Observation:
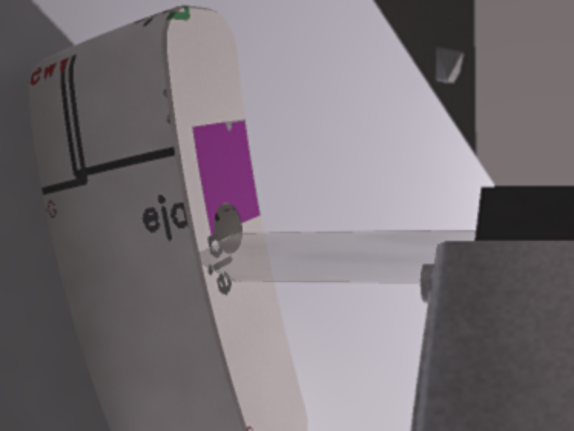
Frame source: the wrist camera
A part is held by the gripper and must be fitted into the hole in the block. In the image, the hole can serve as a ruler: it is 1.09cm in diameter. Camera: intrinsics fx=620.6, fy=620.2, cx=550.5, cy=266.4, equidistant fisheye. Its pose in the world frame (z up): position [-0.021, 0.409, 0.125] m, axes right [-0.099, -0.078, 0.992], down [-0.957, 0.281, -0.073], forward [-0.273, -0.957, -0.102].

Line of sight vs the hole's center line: 55°

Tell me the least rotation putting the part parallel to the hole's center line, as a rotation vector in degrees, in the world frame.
[-4, 6, 0]

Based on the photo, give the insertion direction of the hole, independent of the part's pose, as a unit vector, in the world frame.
[0.00, 0.00, -1.00]
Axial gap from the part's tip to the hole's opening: 0.0023 m
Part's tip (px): (201, 257)
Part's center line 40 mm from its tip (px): (396, 256)

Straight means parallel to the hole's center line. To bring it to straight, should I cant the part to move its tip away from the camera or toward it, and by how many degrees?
Tip away from the camera, 5°

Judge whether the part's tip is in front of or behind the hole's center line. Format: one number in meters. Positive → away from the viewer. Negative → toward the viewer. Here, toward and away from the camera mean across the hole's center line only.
-0.0138
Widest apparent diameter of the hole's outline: 51 px
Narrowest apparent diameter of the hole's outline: 28 px

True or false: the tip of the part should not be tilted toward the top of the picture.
True

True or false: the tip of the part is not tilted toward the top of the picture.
False
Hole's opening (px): (228, 228)
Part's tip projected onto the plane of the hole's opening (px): (192, 258)
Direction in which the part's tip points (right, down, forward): [-1.00, 0.00, 0.00]
